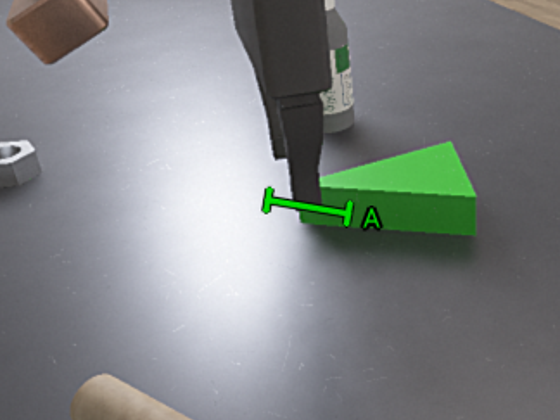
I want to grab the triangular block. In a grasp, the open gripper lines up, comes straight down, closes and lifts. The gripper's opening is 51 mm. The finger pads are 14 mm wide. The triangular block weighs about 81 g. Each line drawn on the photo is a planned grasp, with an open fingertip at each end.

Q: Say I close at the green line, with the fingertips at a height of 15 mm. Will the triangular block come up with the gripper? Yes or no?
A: No
